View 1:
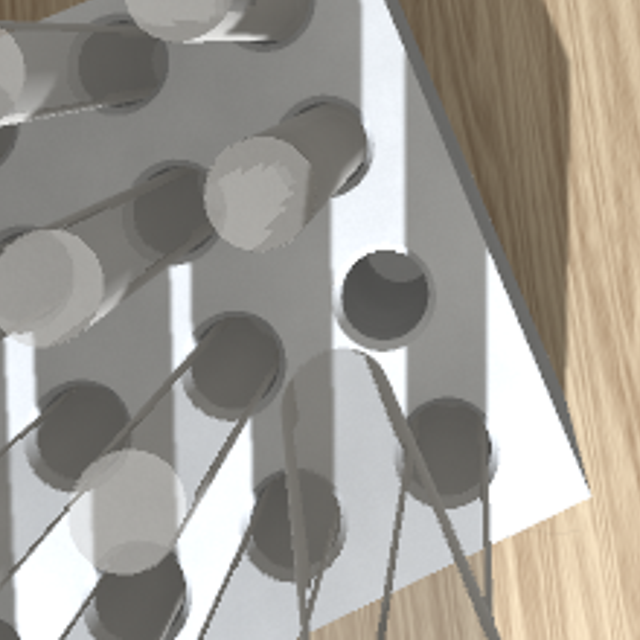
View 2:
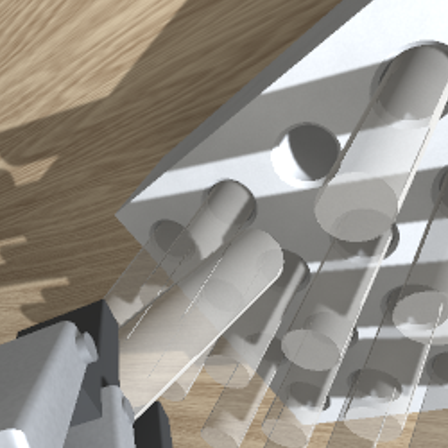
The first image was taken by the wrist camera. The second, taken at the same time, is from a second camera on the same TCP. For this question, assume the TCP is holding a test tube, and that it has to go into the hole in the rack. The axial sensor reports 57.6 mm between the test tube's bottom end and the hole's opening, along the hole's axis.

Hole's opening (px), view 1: [384, 297]
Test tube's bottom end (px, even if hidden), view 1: [336, 403]
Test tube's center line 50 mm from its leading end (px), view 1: [376, 559]
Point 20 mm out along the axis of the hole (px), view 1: [375, 323]
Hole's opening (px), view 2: [305, 157]
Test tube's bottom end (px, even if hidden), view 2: [255, 257]
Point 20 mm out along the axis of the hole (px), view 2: [287, 186]
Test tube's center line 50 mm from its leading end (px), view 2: [175, 328]
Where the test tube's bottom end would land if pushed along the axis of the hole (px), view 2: [312, 163]
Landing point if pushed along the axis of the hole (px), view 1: [372, 305]
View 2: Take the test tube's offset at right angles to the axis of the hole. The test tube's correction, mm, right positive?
-3.3 mm
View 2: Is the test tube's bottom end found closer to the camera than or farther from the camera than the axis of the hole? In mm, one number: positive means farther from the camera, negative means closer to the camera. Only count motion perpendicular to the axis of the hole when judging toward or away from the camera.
0.9
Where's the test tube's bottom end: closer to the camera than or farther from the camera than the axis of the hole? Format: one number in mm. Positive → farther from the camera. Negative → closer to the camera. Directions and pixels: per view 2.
0.9
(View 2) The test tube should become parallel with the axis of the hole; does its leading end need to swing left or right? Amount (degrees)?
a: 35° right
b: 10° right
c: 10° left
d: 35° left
c
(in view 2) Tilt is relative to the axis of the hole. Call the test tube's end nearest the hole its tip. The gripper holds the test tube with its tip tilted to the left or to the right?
The tip is tilted to the right.
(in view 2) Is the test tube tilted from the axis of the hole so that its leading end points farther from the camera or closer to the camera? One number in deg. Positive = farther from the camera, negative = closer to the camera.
11
